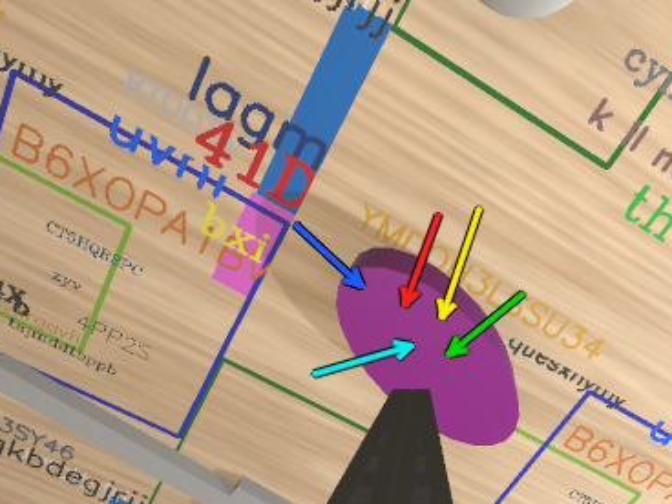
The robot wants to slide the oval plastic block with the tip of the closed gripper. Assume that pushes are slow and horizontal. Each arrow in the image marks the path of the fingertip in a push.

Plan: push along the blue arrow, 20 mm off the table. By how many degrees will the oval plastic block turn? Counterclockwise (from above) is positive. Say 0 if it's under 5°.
0
